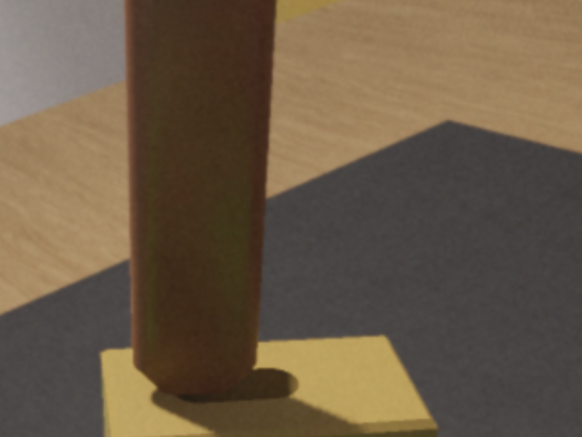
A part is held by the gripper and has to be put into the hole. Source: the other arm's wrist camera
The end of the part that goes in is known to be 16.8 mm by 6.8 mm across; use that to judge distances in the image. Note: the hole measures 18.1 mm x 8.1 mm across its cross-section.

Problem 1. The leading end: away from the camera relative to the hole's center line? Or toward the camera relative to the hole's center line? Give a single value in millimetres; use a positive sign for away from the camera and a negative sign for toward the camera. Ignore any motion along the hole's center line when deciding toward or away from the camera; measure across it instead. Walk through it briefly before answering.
Leading end at (195, 386), hole at (235, 385)
Gap along the axis ≈ 0.4 mm
Pushed straight in, it lands at (195, 388)
Its miss has a component of 4.8 px toward the camera
Scale that way ≈ 3.9 px/mm
Offset = 4.8 / 3.9 = 1.2 mm
Answer: -1.2
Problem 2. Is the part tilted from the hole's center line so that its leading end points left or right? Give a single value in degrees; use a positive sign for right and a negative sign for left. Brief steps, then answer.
Leading end at (195, 386)
30 mm back along its center line: (198, 175)
If it were straight, that would be at (197, 175)
The difference has a component of 0.4 px right
At about 8.33 px/mm, that's 0.4 / 8.33 = 0.0 mm
Its rear end leans asin(0.0 / 30) = 0° that way
Answer: 0
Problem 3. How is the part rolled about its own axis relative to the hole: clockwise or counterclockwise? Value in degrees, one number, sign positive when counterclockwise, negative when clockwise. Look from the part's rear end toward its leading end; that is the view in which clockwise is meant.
-3
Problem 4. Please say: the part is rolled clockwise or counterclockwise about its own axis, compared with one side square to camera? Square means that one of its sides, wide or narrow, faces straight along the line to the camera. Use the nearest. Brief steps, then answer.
Across its leading end, its midline runs from (158, 387) to (231, 384)
Square to the camera, that would run from (158, 385) to (231, 386)
So it's rolled about 6° counterclockwise
Answer: Counterclockwise
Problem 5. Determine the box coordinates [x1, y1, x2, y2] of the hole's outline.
[170, 368, 299, 402]
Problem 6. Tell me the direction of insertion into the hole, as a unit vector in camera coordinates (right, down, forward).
[-0.06, 0.81, 0.58]
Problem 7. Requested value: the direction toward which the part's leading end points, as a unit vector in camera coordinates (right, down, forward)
[-0.06, 0.81, 0.58]
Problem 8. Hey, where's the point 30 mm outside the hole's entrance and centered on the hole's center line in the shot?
(243, 177)
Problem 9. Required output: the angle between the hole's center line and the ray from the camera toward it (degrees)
58 degrees
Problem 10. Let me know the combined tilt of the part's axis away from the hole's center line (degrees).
0 degrees
